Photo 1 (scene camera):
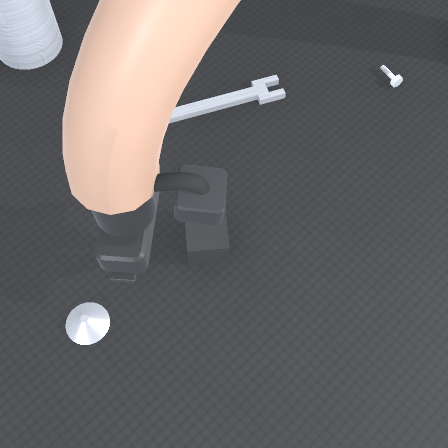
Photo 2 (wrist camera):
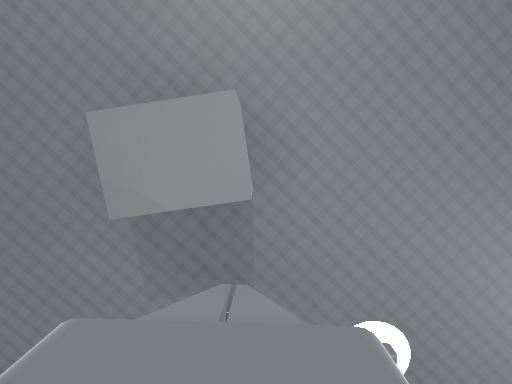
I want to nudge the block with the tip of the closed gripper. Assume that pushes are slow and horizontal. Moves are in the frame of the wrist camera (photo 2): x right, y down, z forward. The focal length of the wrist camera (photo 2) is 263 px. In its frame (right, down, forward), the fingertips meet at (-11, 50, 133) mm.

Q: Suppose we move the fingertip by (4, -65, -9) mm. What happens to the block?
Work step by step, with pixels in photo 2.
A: The push goes from (234, 290) to (242, 159).
In photo 2, it goes mostly up.
The center of mass is at (182, 156). Projected to the push's height, it's at (187, 156).
The push's line passes right of the center of mass.
Pushing up, right of the center of mass, turns it counterclockwise.
Answer: It slides, and turns counterclockwise by about 30° (seen from above).
